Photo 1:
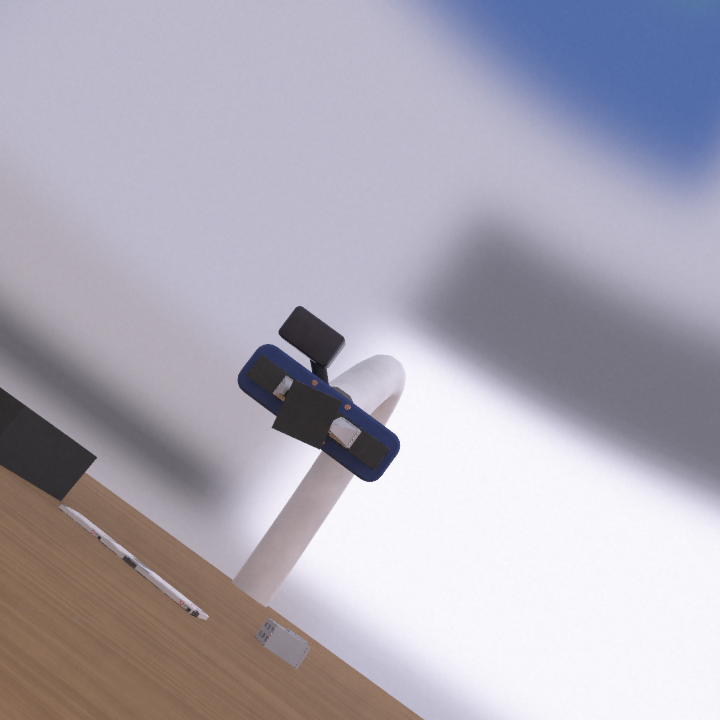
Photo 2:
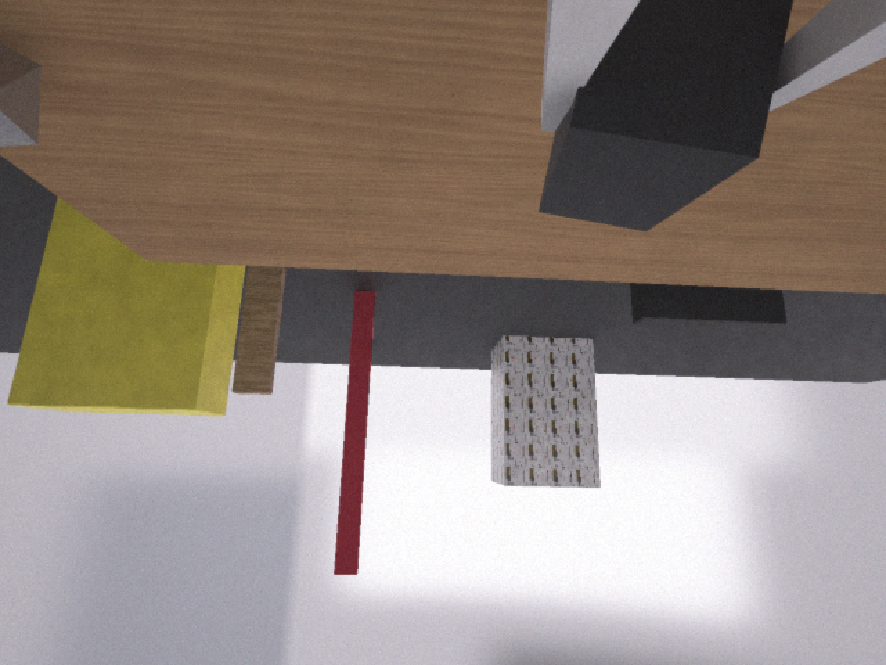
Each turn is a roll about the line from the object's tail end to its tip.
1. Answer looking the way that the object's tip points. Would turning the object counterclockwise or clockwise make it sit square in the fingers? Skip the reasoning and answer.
Counterclockwise
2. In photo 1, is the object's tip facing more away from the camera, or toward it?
Toward
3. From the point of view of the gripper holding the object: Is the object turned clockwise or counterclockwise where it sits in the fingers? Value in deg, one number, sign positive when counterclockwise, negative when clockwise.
-12
